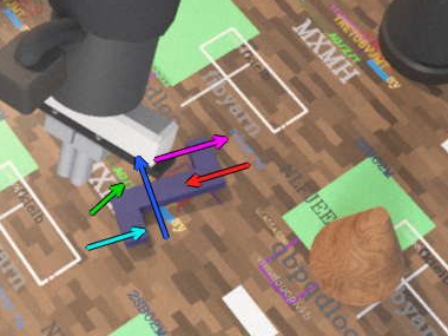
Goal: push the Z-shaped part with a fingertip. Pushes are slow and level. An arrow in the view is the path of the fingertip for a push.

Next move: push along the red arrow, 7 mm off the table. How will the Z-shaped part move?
It slides along with almost no turn.
